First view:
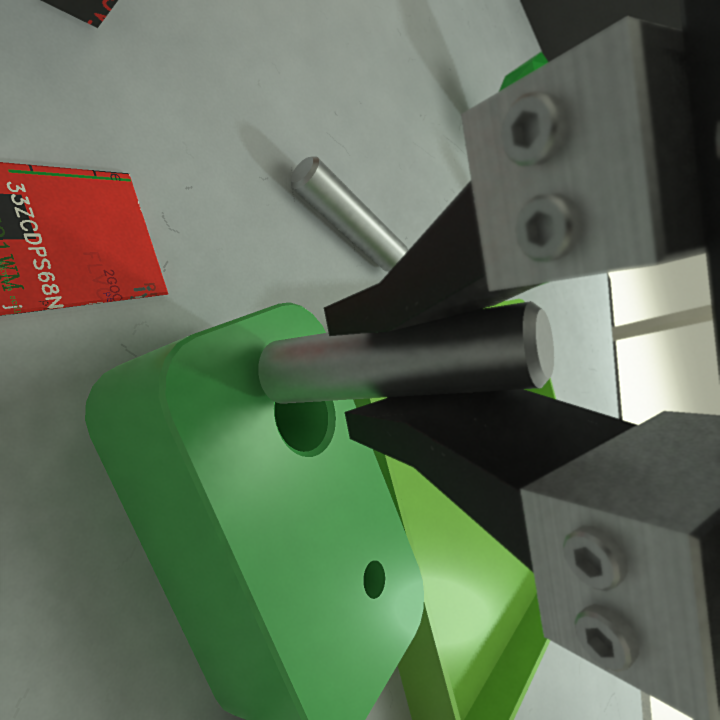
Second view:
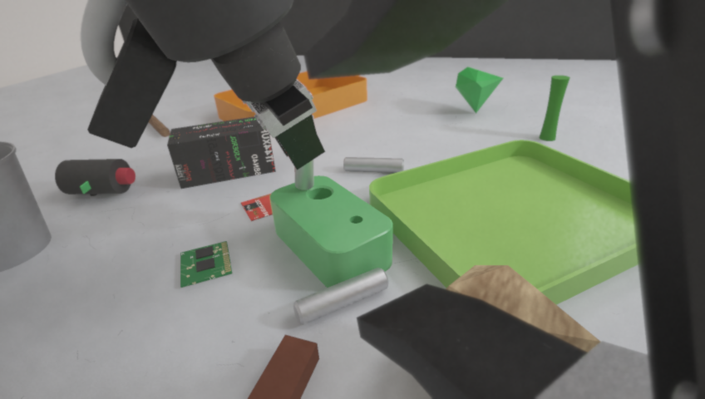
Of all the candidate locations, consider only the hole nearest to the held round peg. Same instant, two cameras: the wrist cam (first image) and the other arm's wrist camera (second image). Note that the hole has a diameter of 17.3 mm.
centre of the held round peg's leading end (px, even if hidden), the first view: (276, 372)
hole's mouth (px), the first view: (306, 413)
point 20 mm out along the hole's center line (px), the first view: (374, 399)
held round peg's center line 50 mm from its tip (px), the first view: (504, 347)
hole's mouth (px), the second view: (319, 192)
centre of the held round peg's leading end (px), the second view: (304, 186)
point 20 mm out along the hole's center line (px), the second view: (317, 167)
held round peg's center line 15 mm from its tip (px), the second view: (304, 168)
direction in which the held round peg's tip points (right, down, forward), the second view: [-0.06, 0.81, 0.58]
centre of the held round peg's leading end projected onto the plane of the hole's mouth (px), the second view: (304, 188)
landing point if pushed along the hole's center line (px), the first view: (270, 374)

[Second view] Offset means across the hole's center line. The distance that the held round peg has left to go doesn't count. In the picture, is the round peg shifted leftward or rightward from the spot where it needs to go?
It's shifted leftward.

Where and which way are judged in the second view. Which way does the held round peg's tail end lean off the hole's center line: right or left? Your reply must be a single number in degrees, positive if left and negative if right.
-5

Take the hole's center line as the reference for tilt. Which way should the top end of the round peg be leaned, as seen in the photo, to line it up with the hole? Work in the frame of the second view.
Left

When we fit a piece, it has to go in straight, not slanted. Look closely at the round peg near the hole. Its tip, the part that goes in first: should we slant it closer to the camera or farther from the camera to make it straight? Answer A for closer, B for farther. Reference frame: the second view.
A

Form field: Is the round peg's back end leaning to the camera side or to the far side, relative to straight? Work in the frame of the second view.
The back end leans 6° to the camera side.

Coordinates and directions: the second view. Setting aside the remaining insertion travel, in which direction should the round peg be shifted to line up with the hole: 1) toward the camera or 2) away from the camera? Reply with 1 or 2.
1

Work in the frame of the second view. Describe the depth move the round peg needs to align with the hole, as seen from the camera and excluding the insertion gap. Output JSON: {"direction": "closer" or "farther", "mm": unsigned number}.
{"direction": "closer", "mm": 8.1}

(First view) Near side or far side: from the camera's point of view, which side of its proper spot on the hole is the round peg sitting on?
Near side

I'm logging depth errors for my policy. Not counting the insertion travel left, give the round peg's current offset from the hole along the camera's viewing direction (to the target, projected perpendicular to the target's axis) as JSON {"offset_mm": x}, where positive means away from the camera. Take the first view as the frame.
{"offset_mm": -8.1}

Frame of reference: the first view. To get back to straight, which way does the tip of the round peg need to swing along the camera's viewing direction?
Away from the camera

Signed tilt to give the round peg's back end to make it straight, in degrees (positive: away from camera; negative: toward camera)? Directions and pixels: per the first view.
-4°
